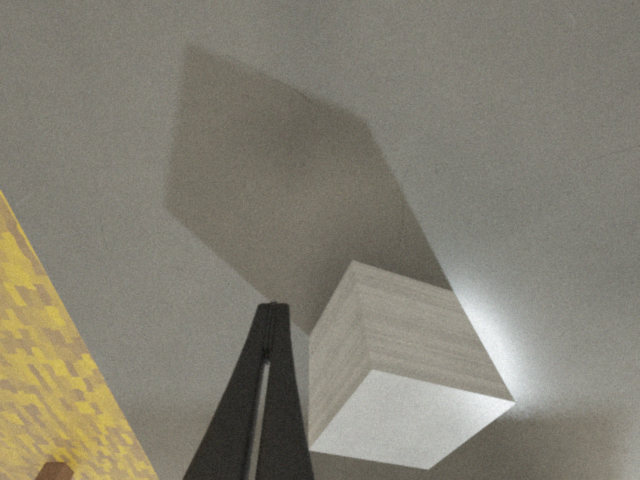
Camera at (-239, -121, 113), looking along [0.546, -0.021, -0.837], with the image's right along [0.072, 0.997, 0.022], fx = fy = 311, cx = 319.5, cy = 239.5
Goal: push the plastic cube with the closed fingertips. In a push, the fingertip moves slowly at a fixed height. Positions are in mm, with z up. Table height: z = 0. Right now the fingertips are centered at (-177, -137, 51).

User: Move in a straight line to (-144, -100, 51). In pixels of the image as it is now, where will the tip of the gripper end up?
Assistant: (400, 372)

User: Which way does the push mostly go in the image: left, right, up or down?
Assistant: right

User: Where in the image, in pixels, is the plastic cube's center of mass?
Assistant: (389, 362)

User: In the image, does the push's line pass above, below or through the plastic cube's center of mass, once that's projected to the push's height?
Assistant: Above it

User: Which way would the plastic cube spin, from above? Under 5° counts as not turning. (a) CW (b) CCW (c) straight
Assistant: a

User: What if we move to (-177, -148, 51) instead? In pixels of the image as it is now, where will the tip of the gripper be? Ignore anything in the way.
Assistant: (235, 312)

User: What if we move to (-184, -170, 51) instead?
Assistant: (150, 299)

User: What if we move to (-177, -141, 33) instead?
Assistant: (269, 270)

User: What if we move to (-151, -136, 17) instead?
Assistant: (294, 295)

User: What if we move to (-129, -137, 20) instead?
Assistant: (297, 335)

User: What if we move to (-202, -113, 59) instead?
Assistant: (364, 246)

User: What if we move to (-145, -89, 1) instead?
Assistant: (397, 272)
